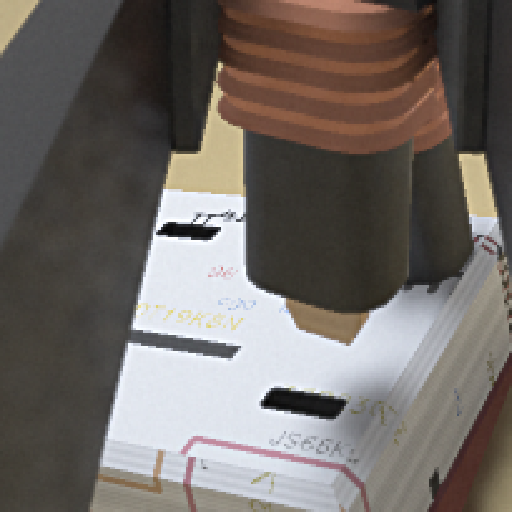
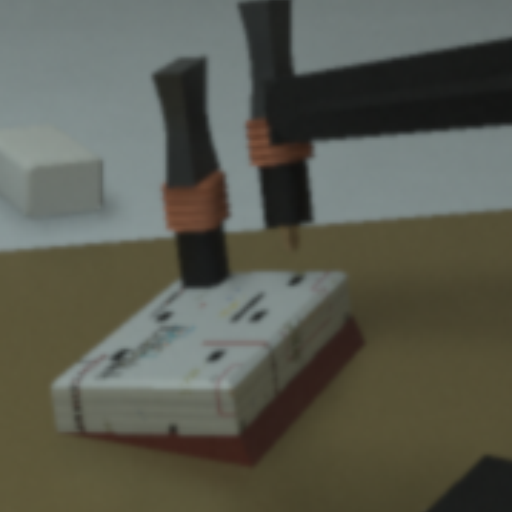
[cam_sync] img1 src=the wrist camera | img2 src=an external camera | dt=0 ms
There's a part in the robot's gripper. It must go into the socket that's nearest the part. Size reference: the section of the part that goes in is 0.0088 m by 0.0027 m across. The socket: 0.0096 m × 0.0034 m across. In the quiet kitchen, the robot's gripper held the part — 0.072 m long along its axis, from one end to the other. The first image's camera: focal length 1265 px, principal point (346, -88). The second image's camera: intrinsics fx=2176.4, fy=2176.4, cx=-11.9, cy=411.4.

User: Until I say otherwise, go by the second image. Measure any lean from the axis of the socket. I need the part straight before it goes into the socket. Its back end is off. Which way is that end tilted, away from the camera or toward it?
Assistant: Away from the camera.
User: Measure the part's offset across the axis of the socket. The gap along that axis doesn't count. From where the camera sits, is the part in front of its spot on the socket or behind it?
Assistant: behind
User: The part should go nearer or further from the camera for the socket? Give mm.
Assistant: Nearer, 4 mm.
